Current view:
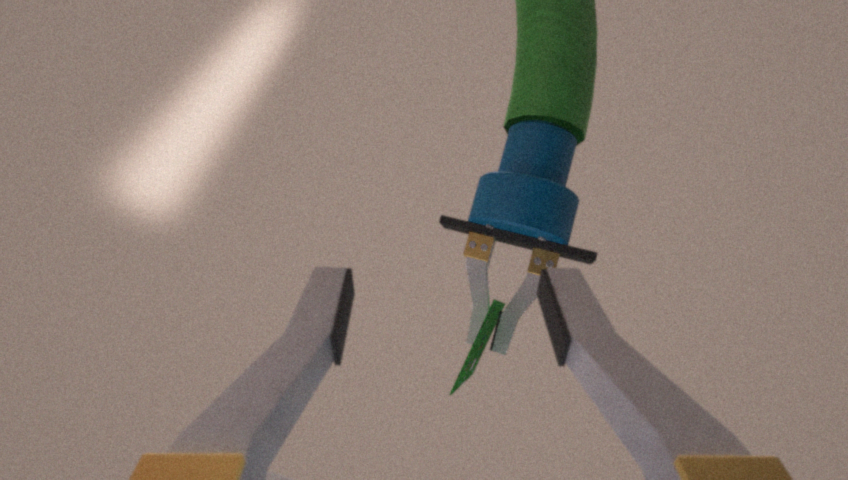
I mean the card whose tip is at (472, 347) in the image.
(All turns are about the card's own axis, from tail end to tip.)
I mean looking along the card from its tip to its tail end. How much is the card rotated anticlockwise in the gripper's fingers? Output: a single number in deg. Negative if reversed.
-10
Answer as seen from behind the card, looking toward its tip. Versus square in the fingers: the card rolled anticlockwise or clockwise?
anticlockwise
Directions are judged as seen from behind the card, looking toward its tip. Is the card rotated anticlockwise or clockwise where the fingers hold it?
anticlockwise
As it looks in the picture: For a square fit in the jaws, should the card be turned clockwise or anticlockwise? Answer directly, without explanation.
anticlockwise
